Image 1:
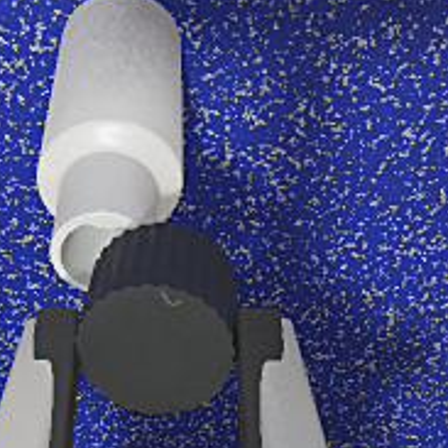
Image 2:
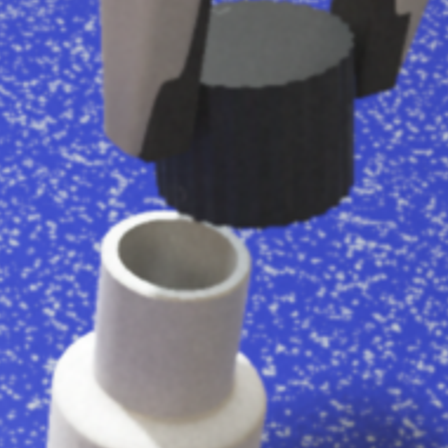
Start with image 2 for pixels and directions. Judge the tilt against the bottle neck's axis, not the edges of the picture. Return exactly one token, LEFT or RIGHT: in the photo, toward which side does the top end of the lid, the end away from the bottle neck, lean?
LEFT
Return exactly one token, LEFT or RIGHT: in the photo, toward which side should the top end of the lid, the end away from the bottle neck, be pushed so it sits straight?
RIGHT
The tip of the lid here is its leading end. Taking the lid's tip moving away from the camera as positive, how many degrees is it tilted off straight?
-4°
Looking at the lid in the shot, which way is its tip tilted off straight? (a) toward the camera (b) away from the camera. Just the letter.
a
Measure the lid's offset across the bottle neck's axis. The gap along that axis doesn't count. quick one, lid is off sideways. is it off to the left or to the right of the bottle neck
to the right
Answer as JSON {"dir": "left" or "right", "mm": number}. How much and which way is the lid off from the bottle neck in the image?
{"dir": "right", "mm": 8.6}
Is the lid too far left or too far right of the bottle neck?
right
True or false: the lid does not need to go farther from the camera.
True
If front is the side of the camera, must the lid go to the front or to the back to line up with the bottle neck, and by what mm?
To the front, 7.3 mm.
